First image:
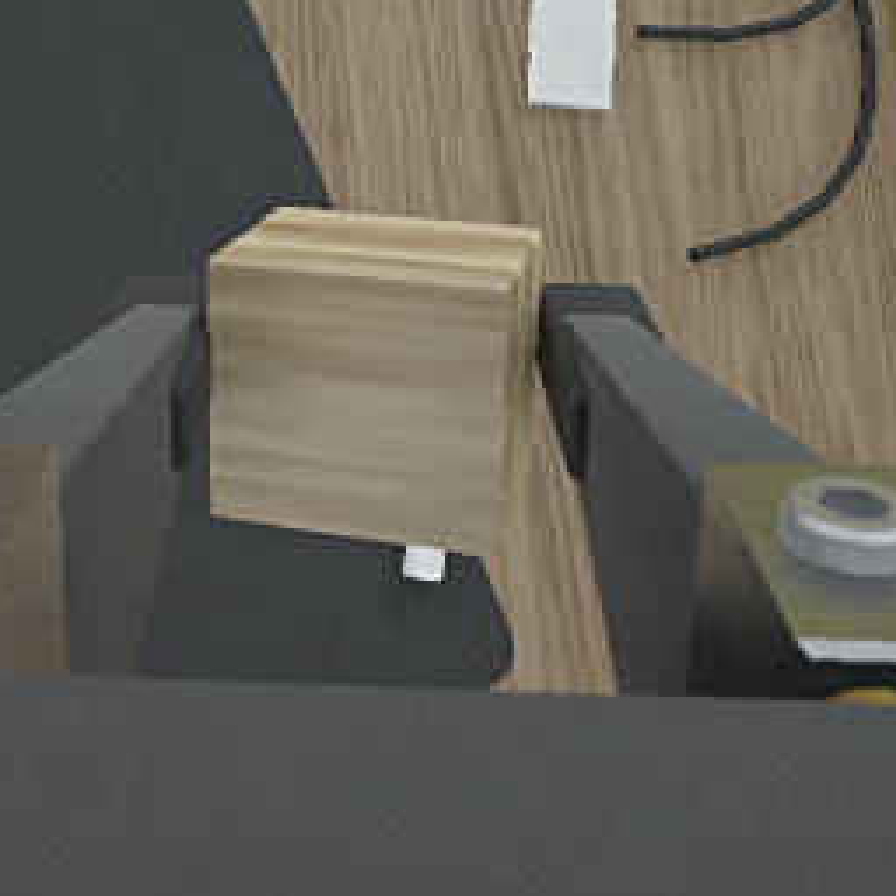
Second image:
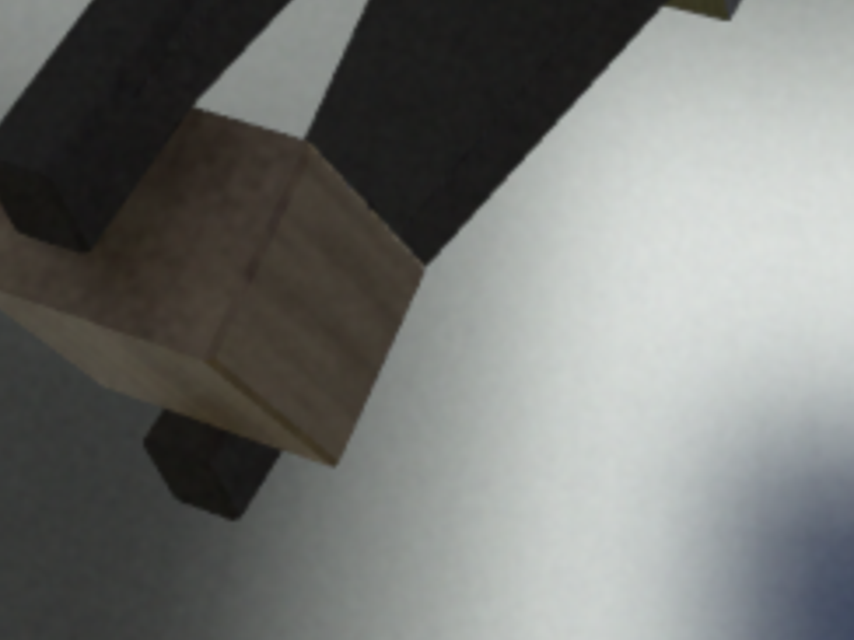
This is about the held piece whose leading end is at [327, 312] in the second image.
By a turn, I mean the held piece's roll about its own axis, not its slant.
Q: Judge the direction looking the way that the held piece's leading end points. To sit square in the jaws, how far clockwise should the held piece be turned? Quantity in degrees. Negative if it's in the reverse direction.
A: -14

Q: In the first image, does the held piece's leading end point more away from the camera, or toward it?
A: Away

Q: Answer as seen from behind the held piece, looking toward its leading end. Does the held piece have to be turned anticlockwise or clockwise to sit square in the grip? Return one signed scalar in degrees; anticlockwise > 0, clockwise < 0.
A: 14

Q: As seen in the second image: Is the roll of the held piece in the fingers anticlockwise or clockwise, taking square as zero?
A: Anticlockwise
